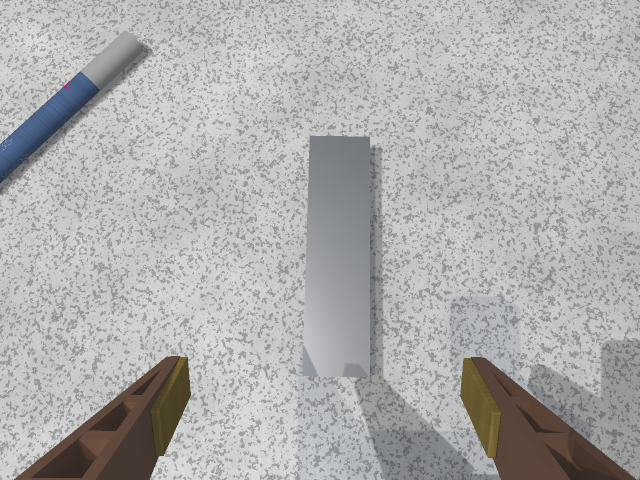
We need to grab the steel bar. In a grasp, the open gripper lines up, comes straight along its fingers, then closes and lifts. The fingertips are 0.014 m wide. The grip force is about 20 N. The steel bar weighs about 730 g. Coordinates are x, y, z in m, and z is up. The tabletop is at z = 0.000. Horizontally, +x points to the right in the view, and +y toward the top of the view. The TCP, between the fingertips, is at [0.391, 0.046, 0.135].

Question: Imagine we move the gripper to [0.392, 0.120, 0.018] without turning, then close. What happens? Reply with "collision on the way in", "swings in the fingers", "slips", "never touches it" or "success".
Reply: success

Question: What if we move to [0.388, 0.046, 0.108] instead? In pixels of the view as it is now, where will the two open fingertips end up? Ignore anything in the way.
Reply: [202, 373] and [434, 374]

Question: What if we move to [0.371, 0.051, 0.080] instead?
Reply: [177, 358] and [377, 359]

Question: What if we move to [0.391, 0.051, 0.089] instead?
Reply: [220, 358] and [429, 359]

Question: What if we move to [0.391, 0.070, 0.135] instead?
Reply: [194, 298] and [456, 298]

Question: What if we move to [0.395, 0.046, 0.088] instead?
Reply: [230, 372] and [440, 373]

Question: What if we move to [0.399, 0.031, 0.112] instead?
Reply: [227, 417] and [470, 418]

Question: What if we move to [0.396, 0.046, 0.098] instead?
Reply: [227, 372] and [448, 373]
